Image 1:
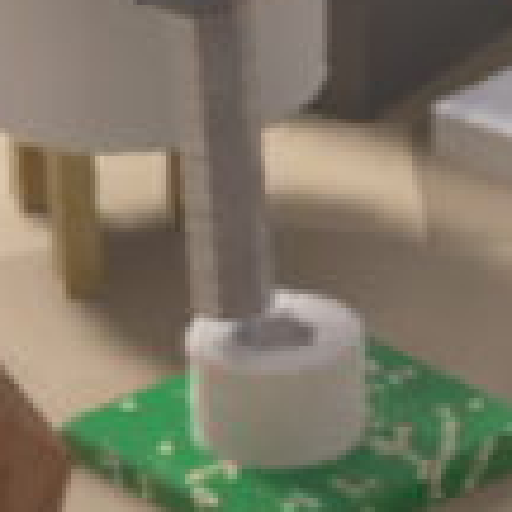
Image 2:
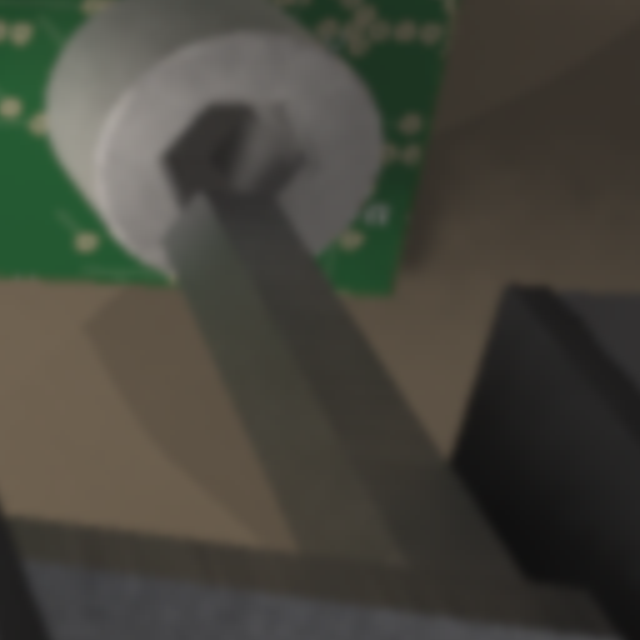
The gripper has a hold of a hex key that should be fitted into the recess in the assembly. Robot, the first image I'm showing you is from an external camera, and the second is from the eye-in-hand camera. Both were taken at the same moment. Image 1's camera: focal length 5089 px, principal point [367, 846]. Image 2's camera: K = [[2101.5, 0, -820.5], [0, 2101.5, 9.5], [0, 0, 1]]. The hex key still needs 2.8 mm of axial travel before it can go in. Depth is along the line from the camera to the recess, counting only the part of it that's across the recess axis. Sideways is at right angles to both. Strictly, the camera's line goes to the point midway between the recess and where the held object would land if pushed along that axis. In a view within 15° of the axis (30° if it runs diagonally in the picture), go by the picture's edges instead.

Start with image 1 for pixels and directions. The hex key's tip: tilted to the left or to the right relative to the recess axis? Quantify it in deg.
Right, 2°
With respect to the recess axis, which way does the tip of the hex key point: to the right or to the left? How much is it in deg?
Right, 2°
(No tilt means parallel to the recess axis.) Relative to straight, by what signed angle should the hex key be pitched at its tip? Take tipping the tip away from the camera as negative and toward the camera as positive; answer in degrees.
-13°
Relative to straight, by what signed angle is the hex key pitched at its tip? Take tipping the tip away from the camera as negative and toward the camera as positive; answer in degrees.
+13°
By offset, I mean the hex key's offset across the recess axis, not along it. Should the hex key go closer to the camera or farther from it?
Farther
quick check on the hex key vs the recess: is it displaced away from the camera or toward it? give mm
toward the camera, 2.0 mm
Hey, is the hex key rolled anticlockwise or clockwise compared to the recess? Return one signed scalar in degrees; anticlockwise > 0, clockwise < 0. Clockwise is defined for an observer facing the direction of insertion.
1
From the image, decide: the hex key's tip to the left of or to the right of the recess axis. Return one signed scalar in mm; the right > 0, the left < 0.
-3.9
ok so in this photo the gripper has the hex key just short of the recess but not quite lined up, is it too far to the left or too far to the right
too far to the left
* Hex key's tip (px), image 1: [234, 313]
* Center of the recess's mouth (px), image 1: [275, 329]
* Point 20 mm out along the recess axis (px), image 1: [268, 141]
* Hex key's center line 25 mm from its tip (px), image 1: [213, 58]
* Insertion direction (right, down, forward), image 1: [0.02, 0.85, 0.53]
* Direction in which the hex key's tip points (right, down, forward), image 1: [0.07, 0.94, 0.33]
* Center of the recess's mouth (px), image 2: [239, 163]
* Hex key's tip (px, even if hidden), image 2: [228, 244]
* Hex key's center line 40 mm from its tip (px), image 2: [384, 530]
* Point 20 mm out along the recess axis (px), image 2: [379, 312]
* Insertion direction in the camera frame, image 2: [0.09, -0.33, 0.94]
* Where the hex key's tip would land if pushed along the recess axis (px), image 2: [212, 224]
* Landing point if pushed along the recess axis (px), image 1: [235, 340]
